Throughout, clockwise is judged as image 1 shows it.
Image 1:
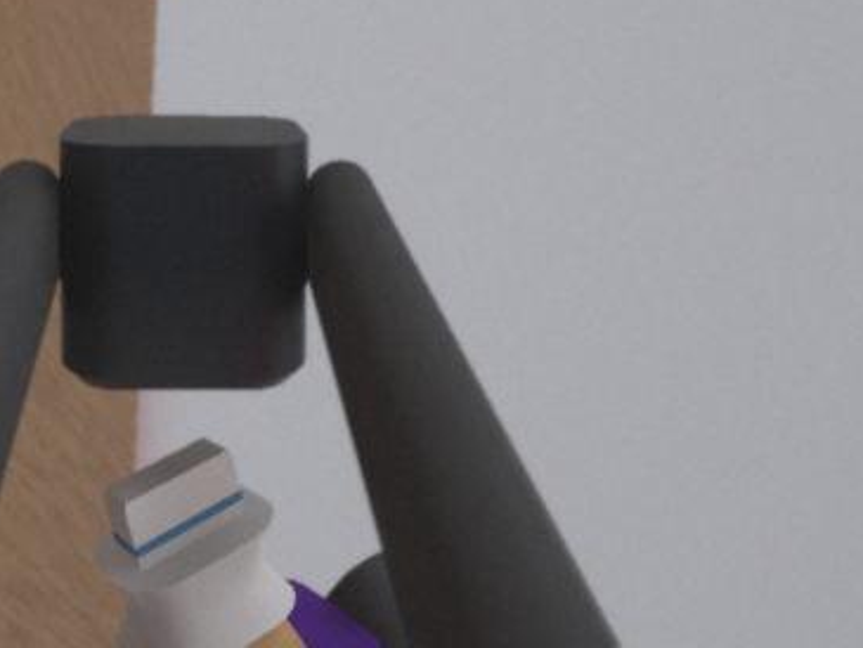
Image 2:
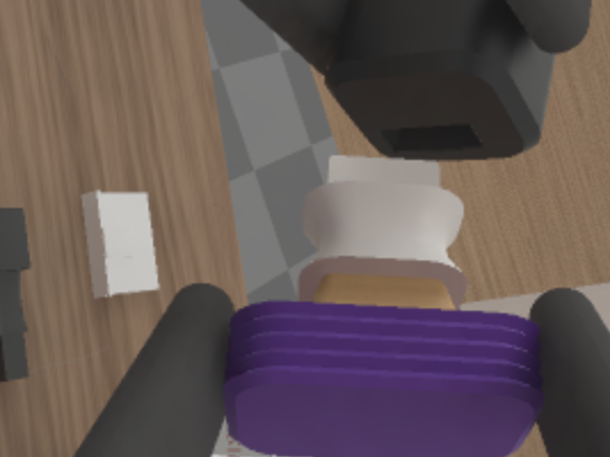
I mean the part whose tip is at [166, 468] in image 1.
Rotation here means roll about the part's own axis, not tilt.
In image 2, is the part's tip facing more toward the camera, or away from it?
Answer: away

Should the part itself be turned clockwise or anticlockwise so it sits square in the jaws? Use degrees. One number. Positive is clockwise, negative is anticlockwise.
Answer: 5

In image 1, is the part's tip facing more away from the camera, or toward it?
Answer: toward
